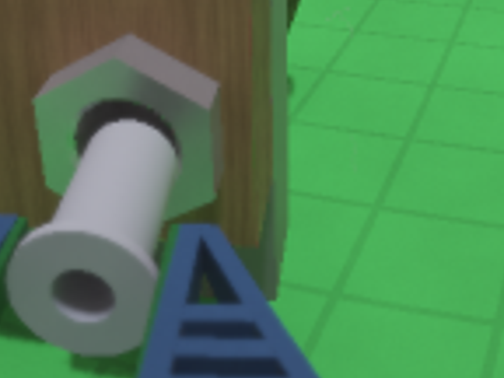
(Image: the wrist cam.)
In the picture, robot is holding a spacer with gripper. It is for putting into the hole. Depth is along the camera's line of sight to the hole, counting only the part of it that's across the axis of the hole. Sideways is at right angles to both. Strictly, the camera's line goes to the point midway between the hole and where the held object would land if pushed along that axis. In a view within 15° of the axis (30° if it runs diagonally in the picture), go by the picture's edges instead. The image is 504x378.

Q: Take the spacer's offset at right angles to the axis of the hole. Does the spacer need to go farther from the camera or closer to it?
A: Farther from the camera, by 5 mm.
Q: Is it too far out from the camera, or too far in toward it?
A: Too far in toward the camera, 5 mm.
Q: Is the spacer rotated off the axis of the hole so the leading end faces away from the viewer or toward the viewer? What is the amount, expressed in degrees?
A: Away, 4.8 degrees
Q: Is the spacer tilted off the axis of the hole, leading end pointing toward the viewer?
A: No
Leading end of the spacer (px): (131, 162)
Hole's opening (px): (123, 150)
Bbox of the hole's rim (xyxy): [72, 103, 176, 195]
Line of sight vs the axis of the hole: 34.7 degrees
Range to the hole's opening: 13.7 cm
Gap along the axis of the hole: 9 mm
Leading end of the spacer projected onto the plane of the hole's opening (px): (146, 131)
